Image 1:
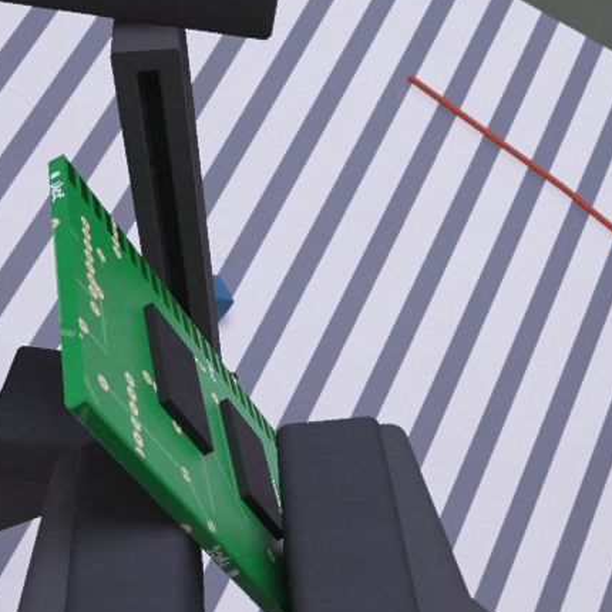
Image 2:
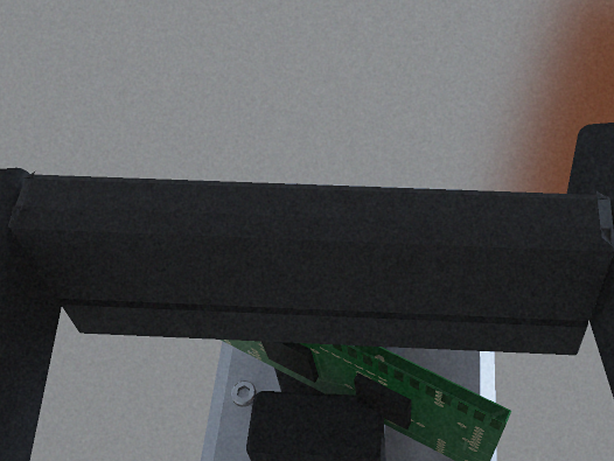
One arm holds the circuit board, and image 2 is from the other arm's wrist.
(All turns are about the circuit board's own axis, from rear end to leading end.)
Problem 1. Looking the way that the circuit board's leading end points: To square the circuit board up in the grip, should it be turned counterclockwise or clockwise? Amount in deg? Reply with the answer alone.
23 degrees clockwise

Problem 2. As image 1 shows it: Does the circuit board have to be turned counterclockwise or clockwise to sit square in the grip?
clockwise

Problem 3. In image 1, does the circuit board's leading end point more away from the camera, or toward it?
away
